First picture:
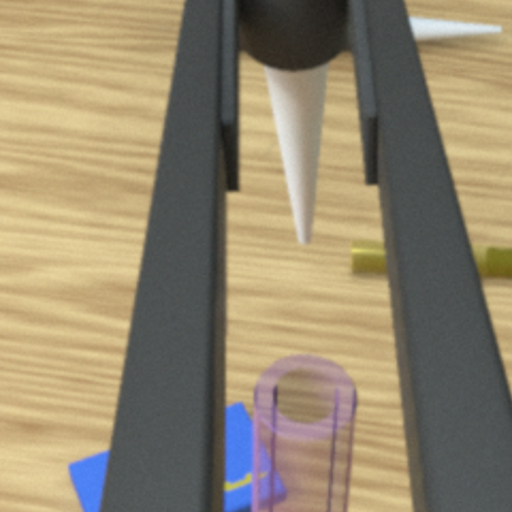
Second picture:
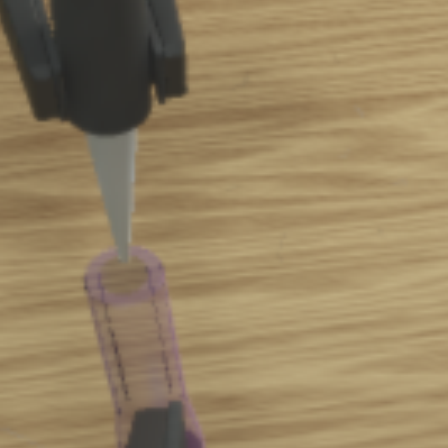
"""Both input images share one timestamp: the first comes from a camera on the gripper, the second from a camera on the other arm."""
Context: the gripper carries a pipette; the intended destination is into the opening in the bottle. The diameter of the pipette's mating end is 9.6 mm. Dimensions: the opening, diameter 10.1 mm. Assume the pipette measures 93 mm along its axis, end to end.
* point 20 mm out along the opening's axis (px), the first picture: (310, 309)
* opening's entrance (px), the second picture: (123, 274)
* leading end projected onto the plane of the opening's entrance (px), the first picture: (301, 324)
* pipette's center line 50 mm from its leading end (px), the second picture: (103, 57)
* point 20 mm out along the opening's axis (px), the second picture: (108, 206)
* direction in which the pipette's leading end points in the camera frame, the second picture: [-0.02, 0.57, 0.82]
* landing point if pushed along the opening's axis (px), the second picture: (138, 325)
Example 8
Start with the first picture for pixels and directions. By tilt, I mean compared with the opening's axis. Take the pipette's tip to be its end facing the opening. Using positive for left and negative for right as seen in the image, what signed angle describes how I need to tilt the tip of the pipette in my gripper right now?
4°
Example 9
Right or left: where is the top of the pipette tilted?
left
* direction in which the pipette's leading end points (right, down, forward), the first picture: [0.05, 0.82, 0.57]
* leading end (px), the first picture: (305, 239)
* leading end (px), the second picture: (124, 258)
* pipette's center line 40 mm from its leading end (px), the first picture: (294, 34)
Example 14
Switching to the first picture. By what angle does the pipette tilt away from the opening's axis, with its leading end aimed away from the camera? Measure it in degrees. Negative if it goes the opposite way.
-1
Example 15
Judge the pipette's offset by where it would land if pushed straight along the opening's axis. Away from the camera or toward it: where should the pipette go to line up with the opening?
Toward it
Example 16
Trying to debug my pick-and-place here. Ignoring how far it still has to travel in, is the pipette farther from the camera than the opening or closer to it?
Farther
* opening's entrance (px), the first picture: (305, 395)
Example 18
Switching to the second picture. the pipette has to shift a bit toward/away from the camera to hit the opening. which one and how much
away, 13.3 mm
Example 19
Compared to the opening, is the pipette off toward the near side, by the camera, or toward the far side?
Toward the near side, 13.3 mm.
